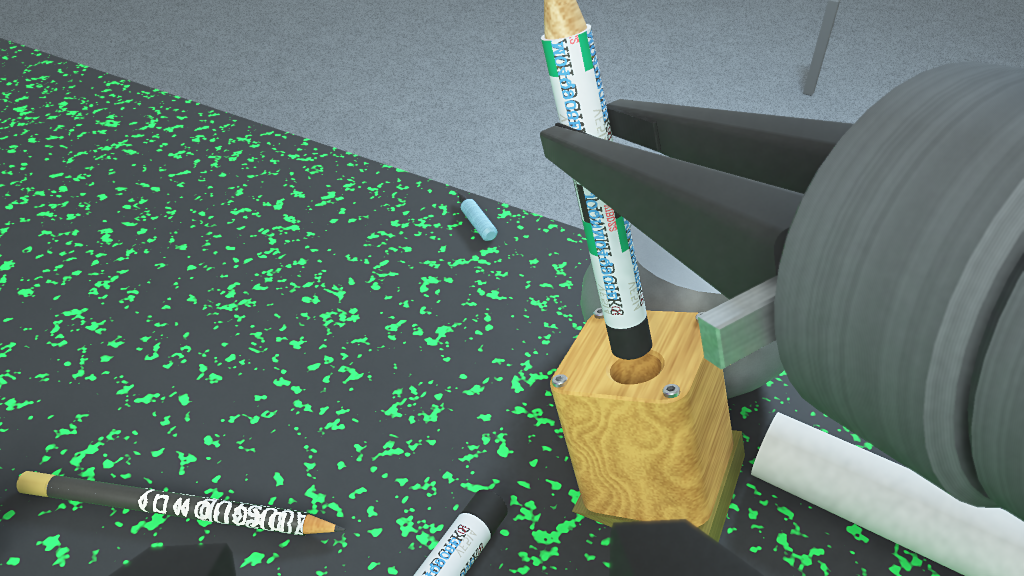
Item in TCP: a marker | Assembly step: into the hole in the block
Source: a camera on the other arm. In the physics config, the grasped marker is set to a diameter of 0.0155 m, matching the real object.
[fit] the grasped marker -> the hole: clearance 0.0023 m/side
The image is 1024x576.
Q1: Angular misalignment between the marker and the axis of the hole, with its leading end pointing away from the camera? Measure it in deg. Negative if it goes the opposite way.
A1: 0
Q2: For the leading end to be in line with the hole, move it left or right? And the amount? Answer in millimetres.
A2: Left, 0.3 mm
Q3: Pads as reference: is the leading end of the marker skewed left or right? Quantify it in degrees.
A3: 0°
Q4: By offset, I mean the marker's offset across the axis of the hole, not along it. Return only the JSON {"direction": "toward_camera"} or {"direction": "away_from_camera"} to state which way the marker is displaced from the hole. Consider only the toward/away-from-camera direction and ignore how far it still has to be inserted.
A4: {"direction": "toward_camera"}
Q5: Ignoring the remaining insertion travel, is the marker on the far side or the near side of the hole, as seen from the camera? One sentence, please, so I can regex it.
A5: It is on the near side.
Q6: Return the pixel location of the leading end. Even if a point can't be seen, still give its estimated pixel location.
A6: (632, 348)
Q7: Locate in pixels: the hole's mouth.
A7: (634, 365)
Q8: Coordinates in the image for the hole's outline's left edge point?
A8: (609, 370)
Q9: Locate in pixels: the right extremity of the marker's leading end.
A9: (650, 345)
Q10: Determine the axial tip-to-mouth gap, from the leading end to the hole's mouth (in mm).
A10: 9.5 mm
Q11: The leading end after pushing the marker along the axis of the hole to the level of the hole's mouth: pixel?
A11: (636, 368)
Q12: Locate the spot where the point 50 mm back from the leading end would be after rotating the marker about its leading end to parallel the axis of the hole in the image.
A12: (607, 232)
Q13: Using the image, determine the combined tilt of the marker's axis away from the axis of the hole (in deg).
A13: 0°
